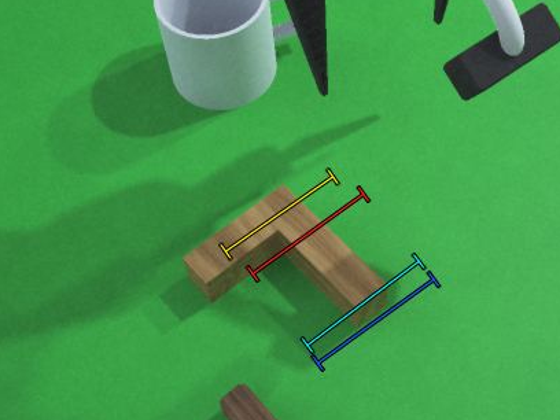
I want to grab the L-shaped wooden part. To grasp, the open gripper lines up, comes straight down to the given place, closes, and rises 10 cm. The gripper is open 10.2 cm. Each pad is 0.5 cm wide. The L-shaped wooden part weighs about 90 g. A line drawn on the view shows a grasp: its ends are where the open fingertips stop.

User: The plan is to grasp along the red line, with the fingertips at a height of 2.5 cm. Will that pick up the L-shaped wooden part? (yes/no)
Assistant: yes
